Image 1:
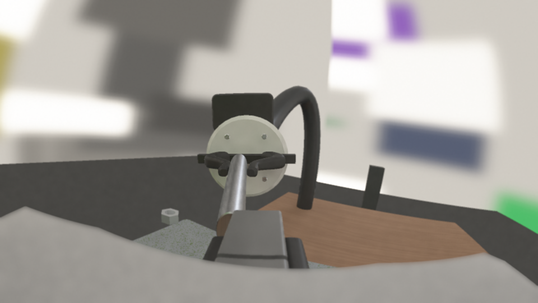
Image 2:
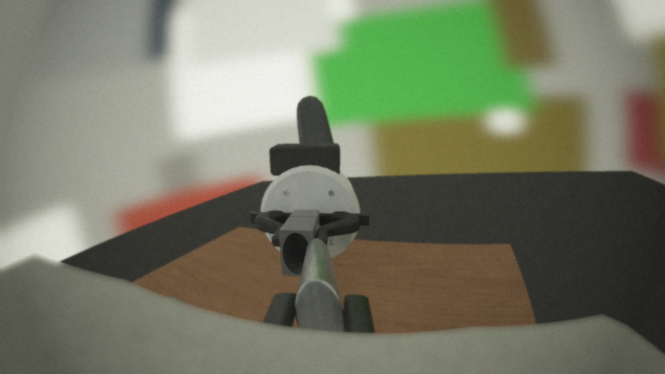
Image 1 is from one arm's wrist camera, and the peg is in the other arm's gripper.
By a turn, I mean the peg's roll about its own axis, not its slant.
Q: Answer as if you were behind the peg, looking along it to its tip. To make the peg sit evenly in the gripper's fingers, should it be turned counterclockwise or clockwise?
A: Clockwise
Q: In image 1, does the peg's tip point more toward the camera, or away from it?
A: Toward
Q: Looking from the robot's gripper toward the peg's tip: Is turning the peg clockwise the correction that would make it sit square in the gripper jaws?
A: Yes
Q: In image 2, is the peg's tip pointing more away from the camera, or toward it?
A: Away
